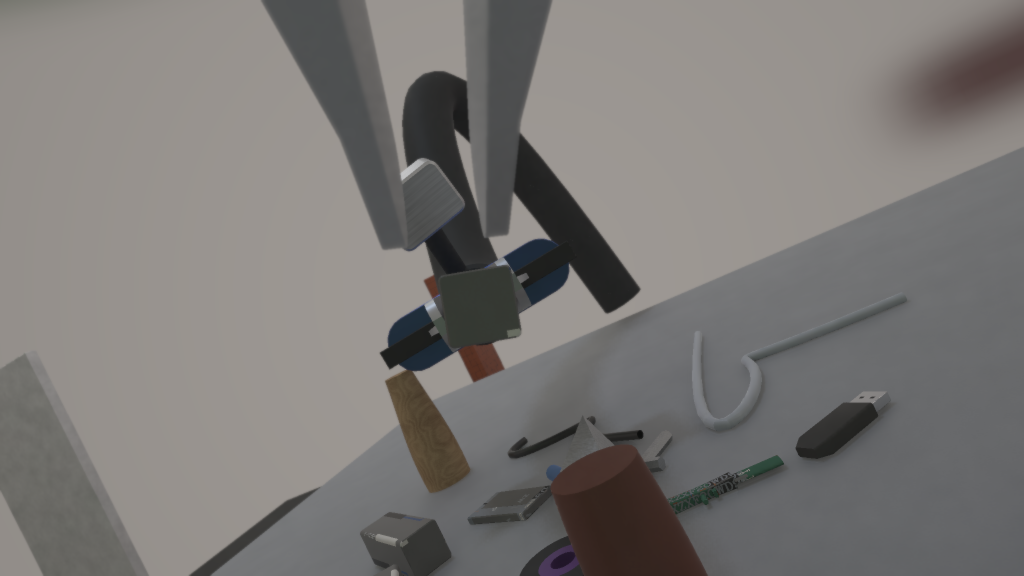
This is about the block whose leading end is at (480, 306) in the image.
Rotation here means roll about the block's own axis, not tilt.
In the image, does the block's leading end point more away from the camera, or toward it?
toward
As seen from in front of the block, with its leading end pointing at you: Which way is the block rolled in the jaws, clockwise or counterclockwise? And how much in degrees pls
clockwise, 21°
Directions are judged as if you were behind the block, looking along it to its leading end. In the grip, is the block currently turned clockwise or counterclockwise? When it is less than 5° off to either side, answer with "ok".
counterclockwise
